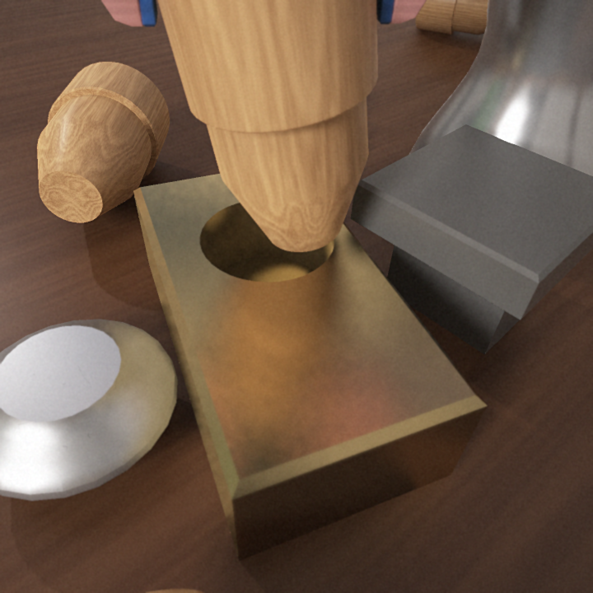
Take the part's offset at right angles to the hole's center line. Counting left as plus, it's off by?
-8.6 mm
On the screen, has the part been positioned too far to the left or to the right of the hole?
It has been positioned too far to the right.
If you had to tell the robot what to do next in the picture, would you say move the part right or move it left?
I'd say move it left.
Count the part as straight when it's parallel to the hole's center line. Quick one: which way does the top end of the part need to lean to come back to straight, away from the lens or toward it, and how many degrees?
Away from the lens, 2°
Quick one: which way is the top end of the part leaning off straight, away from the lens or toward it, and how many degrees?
Toward the lens, 2°
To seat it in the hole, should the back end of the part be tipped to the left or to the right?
right
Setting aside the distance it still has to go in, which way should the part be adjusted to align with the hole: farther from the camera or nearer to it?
Nearer
